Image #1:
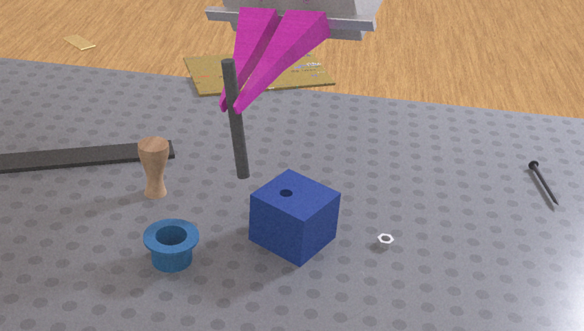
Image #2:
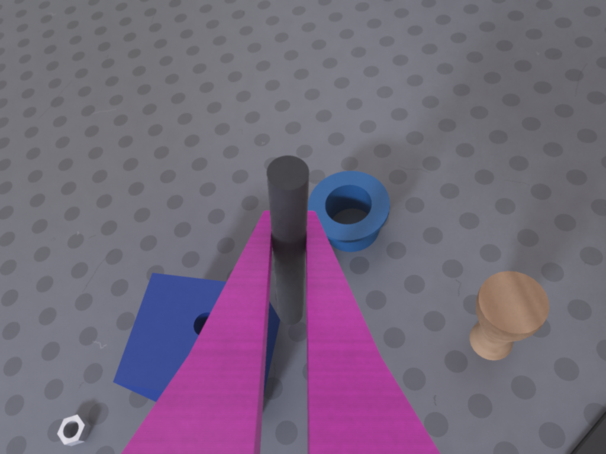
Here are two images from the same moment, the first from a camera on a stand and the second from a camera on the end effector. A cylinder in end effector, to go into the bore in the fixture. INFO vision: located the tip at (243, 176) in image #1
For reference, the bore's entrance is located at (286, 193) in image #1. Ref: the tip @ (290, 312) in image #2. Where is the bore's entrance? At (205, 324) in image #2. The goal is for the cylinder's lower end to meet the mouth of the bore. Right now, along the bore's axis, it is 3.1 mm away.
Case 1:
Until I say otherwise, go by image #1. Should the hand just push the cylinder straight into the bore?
No. Tilt the cylinder's rear end 8.7° right and 4.3° closer to the camera, pivoting on its tip. Move the cylinder 27.6 mm right and 12.2 mm closer to the camera. Then guide it straight in.
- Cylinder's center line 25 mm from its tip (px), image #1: (238, 141)
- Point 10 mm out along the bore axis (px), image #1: (287, 180)
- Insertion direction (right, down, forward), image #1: [-0.06, 0.84, 0.54]
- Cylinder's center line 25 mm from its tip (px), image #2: (290, 282)
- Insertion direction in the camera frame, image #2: [0.15, 0.49, 0.86]
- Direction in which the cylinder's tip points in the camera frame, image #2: [-0.02, 0.50, 0.87]
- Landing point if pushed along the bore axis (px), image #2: (292, 316)
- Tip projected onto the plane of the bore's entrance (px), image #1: (243, 180)
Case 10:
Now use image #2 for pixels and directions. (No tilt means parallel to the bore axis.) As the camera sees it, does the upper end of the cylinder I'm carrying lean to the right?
Yes
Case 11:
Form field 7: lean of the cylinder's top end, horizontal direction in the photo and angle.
Right, 9.7°
